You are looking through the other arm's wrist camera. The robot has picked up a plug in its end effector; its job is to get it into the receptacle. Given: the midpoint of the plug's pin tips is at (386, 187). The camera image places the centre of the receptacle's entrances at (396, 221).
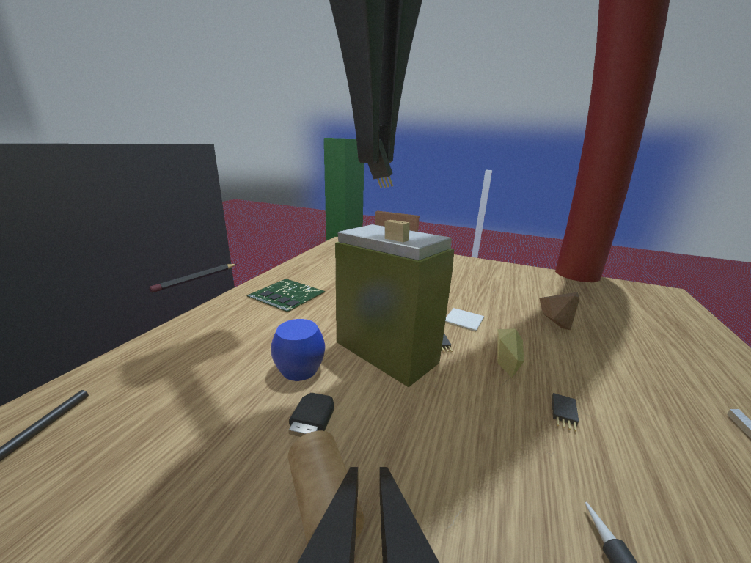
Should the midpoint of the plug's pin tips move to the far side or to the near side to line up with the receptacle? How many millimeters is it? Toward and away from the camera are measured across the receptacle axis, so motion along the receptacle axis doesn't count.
Can't tell exactly from this view: somewhere between 10.0 mm to the near side and 6.0 mm to the far side. I'd look again from closer, or from another side.
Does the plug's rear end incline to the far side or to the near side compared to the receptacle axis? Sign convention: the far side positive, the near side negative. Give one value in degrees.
-9
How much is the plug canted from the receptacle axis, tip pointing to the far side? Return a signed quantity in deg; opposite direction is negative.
9
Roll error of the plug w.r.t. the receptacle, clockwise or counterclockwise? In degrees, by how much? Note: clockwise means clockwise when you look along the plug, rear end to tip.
Can't tell exactly from this view: probably between 15° clockwise and 14° counterclockwise. A closer look or another angle would help.
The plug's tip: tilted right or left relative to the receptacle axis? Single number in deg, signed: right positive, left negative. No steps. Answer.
19
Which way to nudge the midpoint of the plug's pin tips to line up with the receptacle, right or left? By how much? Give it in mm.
right, 7.2 mm
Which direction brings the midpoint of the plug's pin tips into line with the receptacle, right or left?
right
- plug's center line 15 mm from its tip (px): (379, 166)
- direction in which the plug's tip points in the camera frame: [0.35, 0.82, 0.45]
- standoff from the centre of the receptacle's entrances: 23.0 mm
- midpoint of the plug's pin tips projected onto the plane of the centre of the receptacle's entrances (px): (386, 219)
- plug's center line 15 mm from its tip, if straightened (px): (386, 164)
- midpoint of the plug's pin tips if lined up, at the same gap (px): (397, 188)
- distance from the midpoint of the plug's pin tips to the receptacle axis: 10.6 mm
